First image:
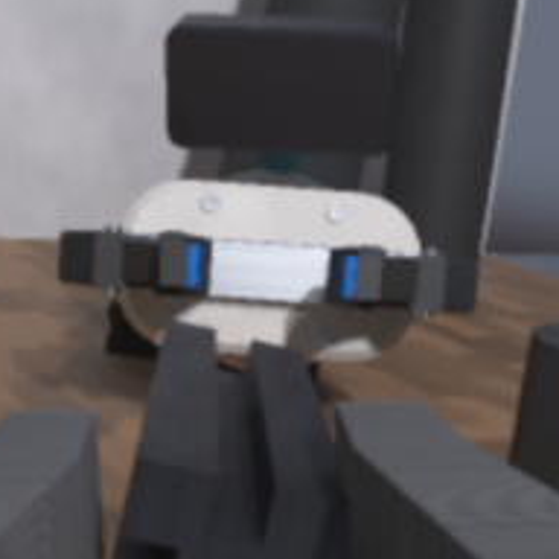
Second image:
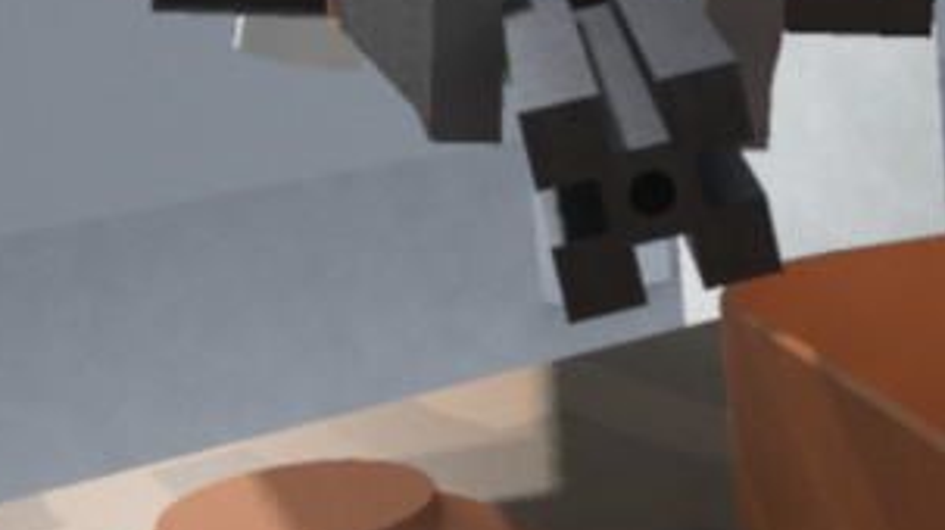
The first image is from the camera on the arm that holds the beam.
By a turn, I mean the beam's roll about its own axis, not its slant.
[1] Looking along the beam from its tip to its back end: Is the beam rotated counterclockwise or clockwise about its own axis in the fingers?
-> counterclockwise

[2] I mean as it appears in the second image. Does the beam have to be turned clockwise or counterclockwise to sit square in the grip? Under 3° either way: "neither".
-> clockwise
